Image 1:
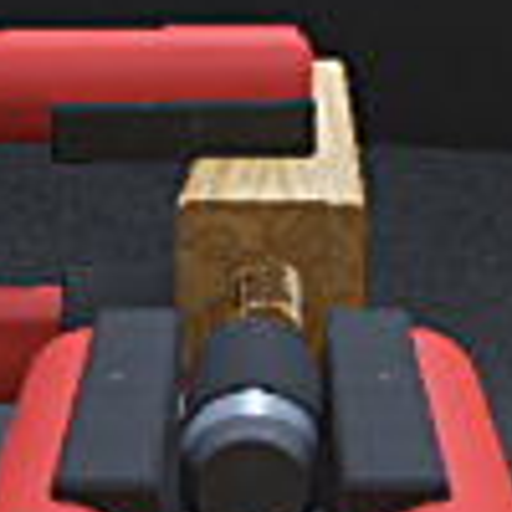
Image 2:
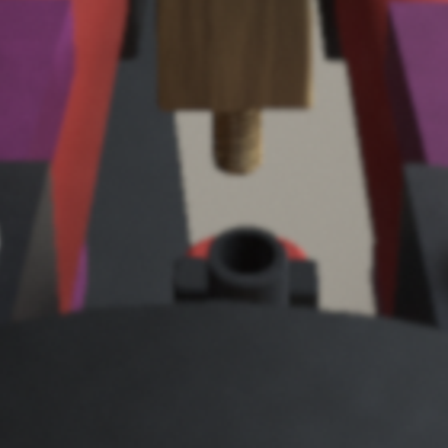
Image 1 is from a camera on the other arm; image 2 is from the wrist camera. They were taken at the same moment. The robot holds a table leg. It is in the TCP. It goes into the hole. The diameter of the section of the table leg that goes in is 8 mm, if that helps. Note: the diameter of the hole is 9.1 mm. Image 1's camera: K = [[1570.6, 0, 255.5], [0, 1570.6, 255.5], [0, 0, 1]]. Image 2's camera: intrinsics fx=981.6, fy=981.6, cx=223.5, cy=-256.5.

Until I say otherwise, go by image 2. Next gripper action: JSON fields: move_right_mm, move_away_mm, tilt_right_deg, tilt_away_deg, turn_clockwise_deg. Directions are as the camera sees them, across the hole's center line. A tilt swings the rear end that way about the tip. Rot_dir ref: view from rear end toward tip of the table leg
{"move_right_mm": 1.7, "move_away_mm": -1.5, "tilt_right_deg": 1, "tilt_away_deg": -2, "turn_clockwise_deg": 0}
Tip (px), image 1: (266, 335)
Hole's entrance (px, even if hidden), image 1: (251, 377)
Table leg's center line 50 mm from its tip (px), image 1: (277, 210)
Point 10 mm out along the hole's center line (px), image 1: (252, 339)
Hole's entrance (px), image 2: (247, 253)
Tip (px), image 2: (237, 161)
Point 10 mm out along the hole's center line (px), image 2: (248, 197)
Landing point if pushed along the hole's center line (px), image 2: (236, 245)
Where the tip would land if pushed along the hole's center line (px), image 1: (267, 392)
